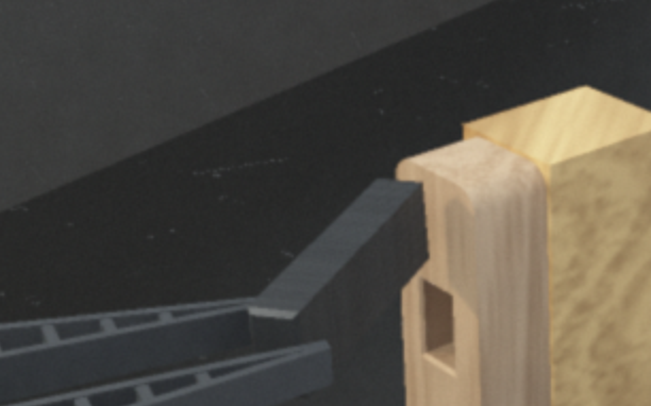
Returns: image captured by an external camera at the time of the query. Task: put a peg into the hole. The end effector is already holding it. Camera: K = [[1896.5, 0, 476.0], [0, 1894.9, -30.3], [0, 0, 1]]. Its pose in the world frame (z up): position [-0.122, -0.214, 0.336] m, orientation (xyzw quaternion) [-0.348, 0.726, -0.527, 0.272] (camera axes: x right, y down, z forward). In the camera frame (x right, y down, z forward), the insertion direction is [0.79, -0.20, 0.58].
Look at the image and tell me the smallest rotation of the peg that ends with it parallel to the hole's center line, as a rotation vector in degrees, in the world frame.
[0, 0, -32]
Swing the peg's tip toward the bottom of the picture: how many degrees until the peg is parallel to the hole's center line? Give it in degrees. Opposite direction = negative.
+16
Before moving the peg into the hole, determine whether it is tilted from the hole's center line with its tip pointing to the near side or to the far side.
Far side
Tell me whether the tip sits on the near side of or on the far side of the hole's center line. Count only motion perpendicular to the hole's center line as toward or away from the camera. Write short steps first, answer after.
Tip at (405, 216), hole at (436, 326)
Gap along the axis ≈ 5.5 mm
Pushed straight in, it lands at (432, 207)
Its miss has a component of 35.2 px to the near side
Scale that way ≈ 3.09 px/mm
Offset = 35.2 / 3.09 = 11.4 mm
Answer: Near side
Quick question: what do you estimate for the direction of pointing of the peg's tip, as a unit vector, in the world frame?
[0.53, -0.85, 0.00]
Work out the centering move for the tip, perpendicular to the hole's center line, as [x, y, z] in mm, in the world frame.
[0.0, 0.0, -22.1]
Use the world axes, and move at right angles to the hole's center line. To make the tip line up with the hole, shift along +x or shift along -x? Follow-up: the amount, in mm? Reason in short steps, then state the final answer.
Move toward the bottom of the picture ≈ 19.0 mm, along [-0.52, 0.00, -0.86]
Move to the far side ≈ 11.4 mm, along [0.86, 0.00, -0.52]
x: 19.0 × -0.52 + 11.4 × 0.86 = -0.1 mm
Answer: -x, 0.1 mm
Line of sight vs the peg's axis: 33°
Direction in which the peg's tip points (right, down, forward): [0.34, -0.29, 0.89]
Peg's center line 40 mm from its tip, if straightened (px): (193, 288)
